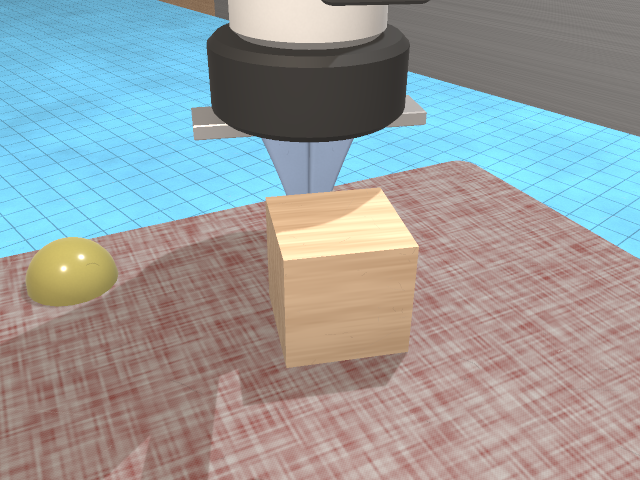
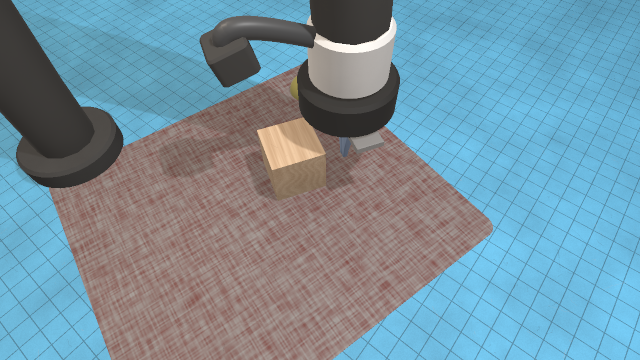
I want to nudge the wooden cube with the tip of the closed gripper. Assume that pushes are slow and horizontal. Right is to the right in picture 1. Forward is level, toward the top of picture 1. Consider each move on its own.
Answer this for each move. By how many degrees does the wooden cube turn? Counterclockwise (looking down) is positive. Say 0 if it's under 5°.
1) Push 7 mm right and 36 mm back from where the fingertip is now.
0
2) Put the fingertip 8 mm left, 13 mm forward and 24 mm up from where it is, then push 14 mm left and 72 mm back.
40
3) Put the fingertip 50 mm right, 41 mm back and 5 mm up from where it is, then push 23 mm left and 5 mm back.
0
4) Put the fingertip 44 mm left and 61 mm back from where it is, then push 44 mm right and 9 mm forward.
0
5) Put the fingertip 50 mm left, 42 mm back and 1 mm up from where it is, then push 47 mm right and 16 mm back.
11
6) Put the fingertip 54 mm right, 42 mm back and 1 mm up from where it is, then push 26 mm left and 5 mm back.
0
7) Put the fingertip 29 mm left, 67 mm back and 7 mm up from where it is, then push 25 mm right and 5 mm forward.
14
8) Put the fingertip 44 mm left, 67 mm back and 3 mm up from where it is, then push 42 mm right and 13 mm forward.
0
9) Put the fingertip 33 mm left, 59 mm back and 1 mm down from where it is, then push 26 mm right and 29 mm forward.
-37
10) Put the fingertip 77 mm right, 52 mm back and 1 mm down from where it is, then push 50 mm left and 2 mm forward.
0
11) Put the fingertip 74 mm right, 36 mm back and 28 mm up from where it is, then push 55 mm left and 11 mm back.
0
